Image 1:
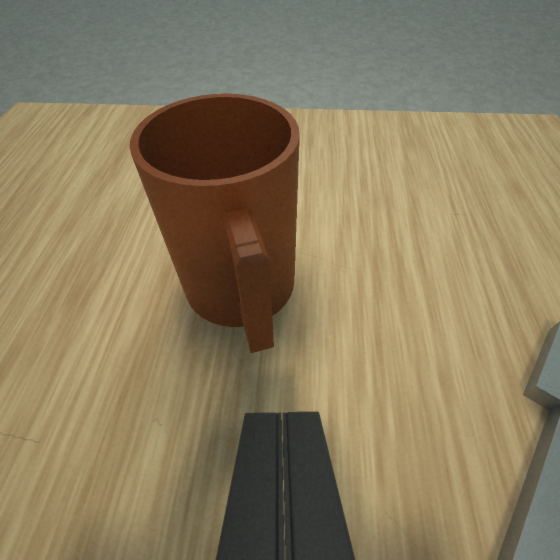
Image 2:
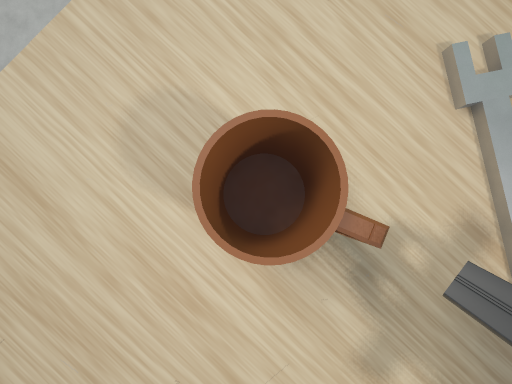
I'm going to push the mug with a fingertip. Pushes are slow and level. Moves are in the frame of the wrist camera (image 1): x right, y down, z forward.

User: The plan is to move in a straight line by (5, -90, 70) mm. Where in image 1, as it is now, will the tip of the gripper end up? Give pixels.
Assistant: (291, 190)

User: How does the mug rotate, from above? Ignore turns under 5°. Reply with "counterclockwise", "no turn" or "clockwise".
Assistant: counterclockwise
